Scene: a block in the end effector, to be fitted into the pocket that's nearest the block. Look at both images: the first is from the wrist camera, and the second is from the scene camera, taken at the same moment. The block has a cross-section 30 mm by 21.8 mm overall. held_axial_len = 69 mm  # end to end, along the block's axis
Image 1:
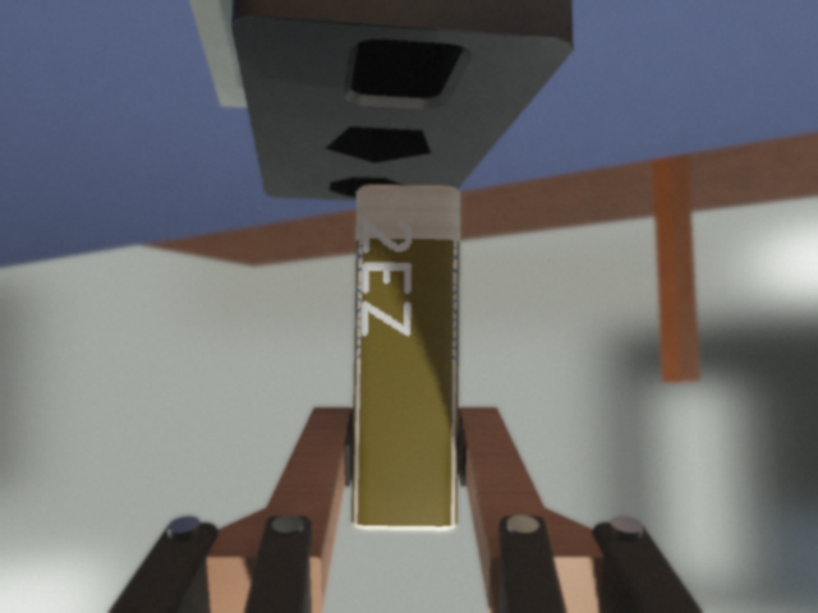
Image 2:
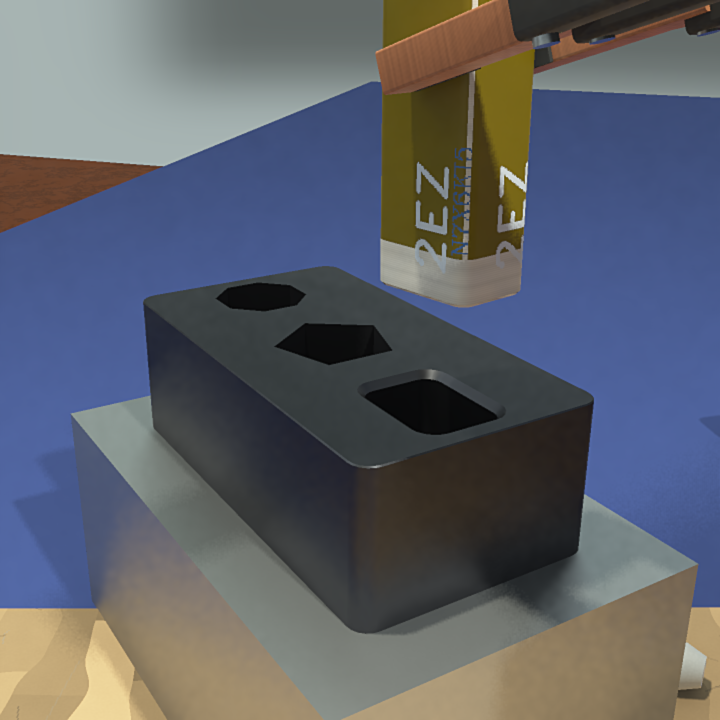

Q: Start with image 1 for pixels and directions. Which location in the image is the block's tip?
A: x=408, y=201
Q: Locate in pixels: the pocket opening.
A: x=403, y=77
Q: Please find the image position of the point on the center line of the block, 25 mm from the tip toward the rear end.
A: x=407, y=311
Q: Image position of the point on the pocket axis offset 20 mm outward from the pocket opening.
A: x=404, y=158
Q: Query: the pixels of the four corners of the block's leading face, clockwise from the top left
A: x=359, y=184, x=457, y=186, x=448, y=214, x=367, y=213
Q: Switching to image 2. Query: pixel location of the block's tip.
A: x=449, y=287
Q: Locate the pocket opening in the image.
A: x=430, y=399
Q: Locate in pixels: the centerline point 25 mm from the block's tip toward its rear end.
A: x=452, y=183
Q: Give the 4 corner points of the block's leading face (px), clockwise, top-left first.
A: x=378, y=282, x=437, y=268, x=522, y=292, x=462, y=309
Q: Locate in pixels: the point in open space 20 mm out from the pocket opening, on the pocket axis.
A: x=432, y=326
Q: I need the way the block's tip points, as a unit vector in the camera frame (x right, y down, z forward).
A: [0.00, 0.94, 0.35]
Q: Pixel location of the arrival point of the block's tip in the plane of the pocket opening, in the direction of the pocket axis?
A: x=443, y=408
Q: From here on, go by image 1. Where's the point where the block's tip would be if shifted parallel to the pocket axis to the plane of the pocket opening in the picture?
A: x=407, y=66
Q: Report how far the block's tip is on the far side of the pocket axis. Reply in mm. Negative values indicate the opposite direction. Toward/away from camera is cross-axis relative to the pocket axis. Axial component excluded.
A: -5.9
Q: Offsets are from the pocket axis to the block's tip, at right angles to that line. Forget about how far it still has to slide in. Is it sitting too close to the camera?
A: Yes
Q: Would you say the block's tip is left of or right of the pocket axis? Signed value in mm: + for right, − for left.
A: 0.9
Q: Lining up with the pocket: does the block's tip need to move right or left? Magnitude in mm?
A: 0.9 mm left
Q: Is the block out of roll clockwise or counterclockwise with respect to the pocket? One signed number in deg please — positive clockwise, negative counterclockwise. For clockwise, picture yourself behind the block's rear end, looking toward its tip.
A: -9
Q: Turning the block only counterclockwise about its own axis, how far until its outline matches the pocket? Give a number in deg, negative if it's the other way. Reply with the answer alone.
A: -9
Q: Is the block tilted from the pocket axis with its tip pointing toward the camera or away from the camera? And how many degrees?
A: 2 degrees toward
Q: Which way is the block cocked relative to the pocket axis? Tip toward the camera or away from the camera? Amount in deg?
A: 2 degrees toward
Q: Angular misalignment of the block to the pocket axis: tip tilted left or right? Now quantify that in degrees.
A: 1 degree right
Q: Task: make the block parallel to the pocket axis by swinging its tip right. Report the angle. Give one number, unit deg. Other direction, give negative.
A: -1
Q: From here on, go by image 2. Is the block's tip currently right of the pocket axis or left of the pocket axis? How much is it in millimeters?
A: 3.6 mm right
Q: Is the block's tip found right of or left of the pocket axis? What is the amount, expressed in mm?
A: 3.6 mm right
